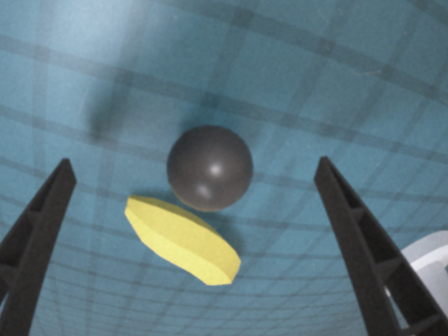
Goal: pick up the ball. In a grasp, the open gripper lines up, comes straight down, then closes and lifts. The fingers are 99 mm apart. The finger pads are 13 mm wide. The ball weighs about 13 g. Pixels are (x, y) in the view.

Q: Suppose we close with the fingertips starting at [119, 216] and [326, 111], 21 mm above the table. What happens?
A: It's held firmly, and lifts cleanly.
